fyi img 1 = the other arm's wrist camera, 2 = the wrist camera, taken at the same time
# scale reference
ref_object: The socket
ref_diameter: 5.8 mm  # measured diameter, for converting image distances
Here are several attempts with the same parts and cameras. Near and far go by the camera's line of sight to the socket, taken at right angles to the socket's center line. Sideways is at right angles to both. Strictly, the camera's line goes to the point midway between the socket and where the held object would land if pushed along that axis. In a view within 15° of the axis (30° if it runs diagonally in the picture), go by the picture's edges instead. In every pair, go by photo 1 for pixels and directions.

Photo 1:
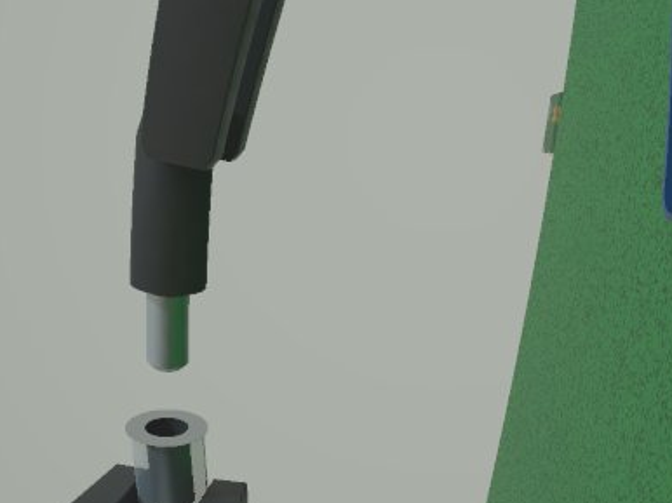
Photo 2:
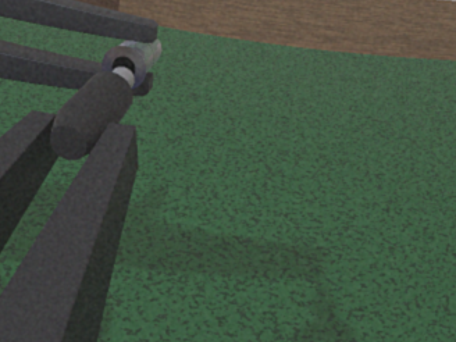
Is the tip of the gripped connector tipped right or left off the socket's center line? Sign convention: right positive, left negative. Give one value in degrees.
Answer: -3
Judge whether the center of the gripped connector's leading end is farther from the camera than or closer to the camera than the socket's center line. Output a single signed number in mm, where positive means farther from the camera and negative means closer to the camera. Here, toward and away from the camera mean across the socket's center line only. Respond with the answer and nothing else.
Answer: +1.8
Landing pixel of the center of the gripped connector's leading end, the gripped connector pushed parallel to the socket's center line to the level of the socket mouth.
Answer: x=171, y=421

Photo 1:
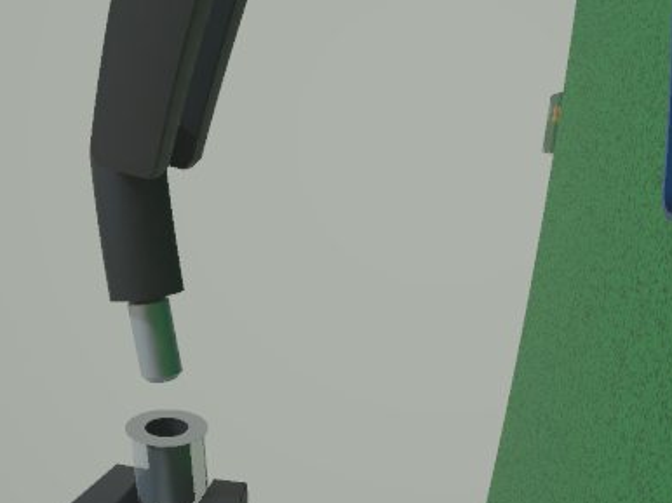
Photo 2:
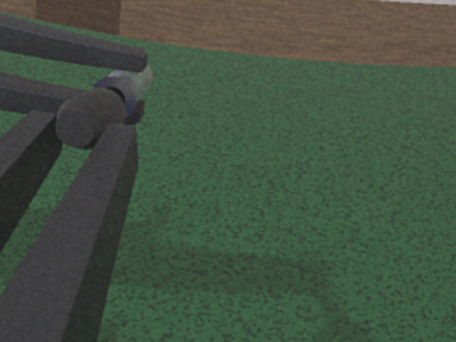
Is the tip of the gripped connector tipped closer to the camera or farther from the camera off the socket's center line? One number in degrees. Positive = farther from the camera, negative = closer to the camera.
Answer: -9
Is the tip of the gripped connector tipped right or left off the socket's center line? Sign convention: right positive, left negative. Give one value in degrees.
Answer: +8
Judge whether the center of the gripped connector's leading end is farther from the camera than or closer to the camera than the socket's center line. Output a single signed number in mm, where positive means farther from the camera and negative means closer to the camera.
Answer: +1.2
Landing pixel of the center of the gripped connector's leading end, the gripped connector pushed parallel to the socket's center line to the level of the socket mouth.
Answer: x=166, y=423

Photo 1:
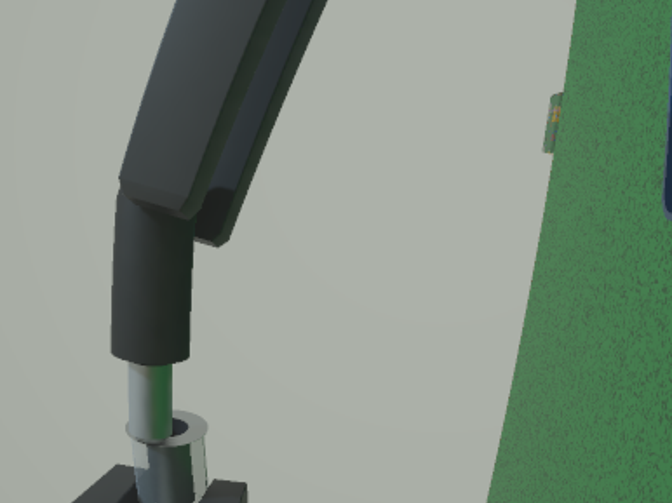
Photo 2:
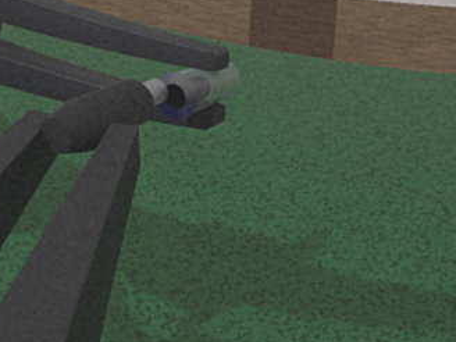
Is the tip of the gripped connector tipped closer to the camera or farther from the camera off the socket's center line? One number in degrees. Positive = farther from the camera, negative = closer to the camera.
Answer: -5
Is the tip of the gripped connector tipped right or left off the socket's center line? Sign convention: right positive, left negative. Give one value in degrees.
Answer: -4
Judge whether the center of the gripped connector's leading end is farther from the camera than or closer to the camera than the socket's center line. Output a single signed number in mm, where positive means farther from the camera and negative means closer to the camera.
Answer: -3.5
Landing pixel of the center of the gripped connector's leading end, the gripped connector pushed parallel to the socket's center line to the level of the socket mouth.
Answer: x=151, y=440

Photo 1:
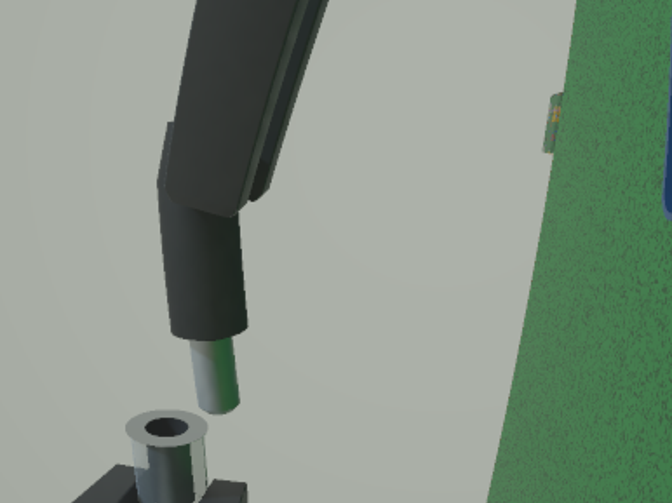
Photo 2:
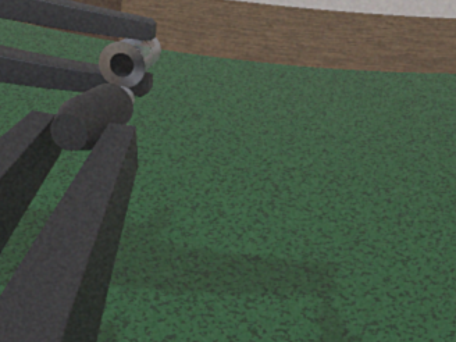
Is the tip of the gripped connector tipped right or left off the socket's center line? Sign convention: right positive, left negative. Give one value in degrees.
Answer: +5
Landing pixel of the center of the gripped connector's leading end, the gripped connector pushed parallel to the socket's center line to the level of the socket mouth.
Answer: x=221, y=429

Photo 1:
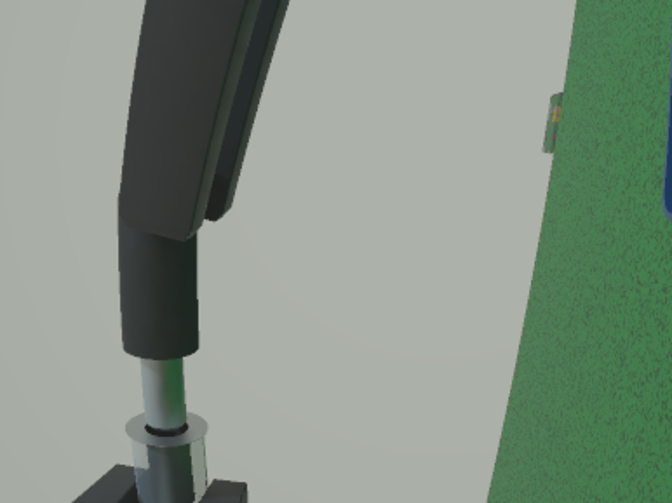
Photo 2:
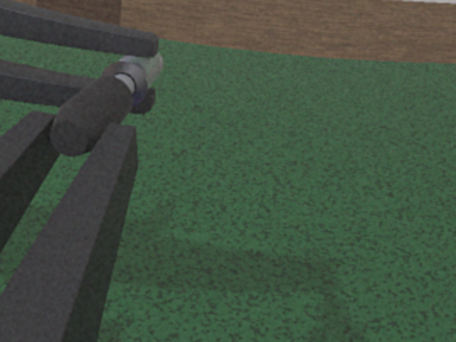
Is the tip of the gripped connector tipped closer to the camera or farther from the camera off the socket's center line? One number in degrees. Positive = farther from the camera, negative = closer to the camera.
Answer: 0
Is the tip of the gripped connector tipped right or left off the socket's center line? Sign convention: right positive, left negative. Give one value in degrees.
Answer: 0
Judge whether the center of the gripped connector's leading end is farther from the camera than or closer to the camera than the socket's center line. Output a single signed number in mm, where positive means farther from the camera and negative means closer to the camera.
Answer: 0.0
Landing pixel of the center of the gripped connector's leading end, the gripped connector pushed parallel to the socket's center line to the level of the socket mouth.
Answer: x=166, y=427
